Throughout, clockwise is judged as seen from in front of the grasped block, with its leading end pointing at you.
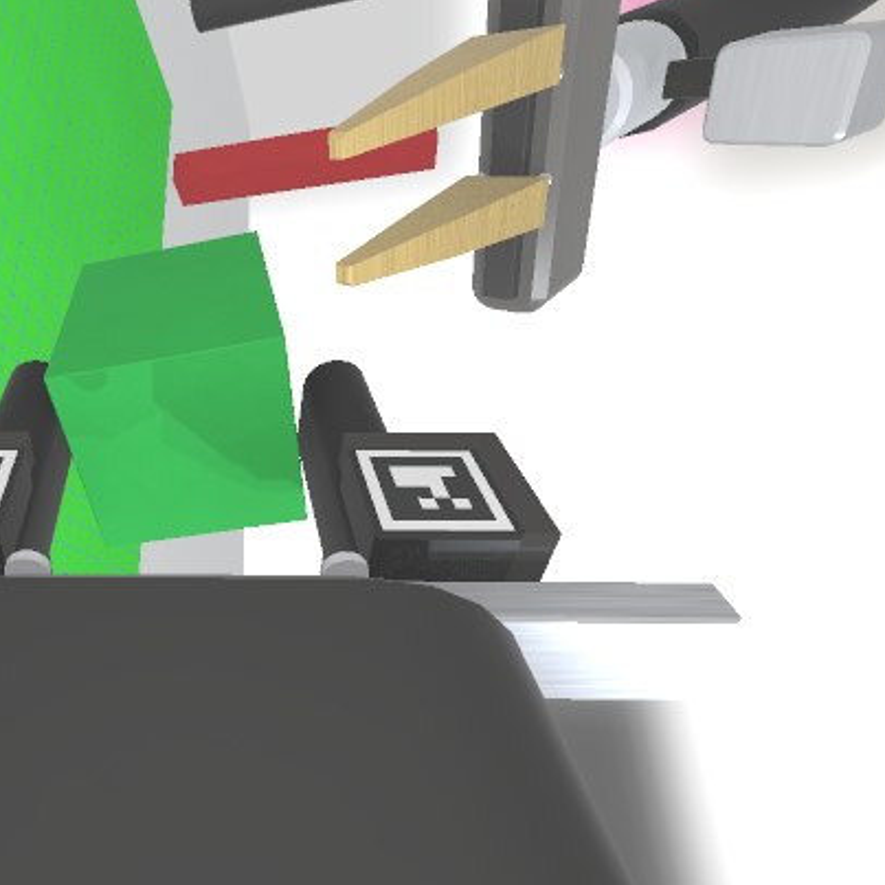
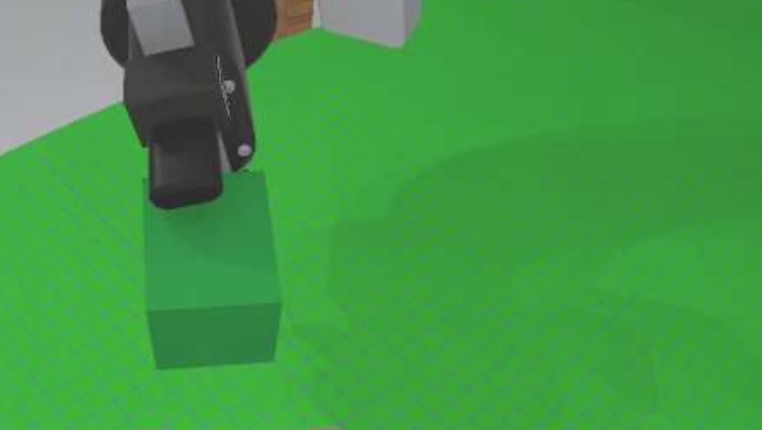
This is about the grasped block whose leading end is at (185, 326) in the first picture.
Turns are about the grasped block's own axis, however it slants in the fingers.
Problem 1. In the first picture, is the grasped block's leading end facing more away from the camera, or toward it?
Away

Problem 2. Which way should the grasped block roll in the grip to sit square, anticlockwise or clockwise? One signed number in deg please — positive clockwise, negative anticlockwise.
-11.2
